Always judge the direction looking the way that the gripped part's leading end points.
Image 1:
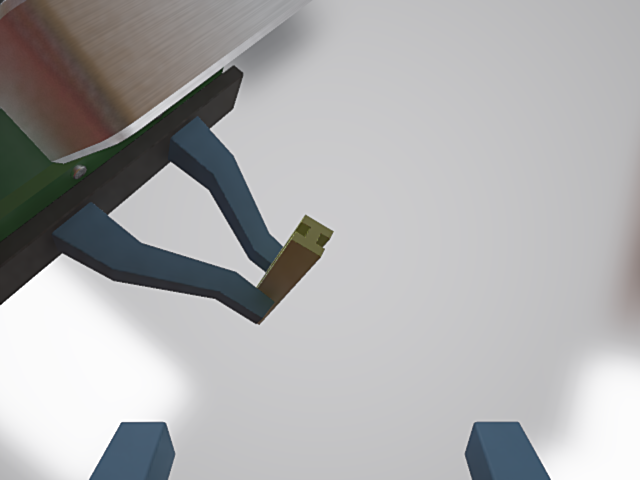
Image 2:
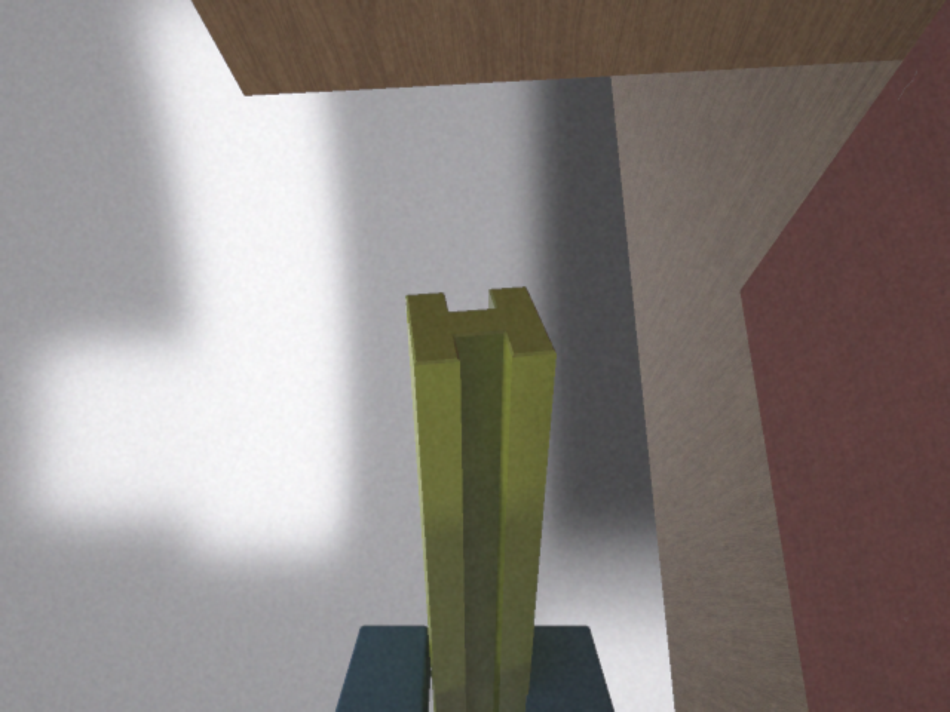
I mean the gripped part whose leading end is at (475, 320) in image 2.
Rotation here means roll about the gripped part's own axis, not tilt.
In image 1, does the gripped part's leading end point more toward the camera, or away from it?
Toward

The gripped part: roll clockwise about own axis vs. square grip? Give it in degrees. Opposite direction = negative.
8

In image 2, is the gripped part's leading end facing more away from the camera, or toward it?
Toward
